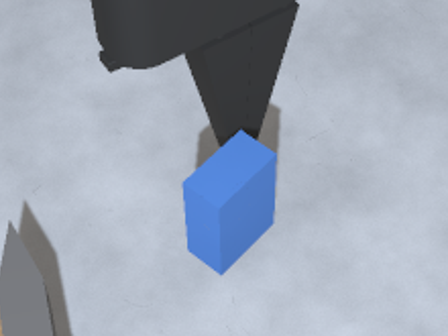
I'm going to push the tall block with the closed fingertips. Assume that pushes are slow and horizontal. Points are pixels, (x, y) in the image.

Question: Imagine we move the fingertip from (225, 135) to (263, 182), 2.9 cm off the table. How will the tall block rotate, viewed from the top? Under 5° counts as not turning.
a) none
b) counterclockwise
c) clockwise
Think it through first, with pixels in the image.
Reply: In the image, it goes mostly down.
The center of mass is at (230, 204).
The push's line passes right of the center of mass.
Pushing down, right of the center of mass, turns it clockwise.
Answer: c
